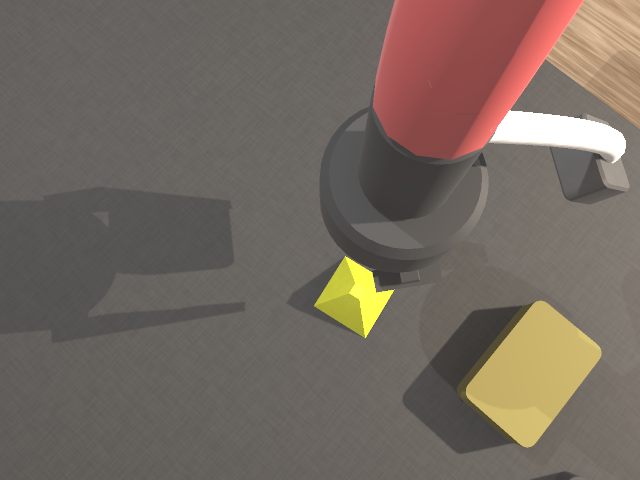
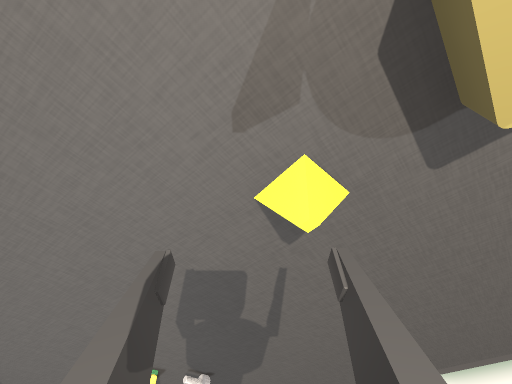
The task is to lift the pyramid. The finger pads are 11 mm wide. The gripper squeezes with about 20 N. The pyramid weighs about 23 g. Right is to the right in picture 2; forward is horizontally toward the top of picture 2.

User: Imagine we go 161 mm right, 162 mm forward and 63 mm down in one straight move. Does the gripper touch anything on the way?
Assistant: Yes
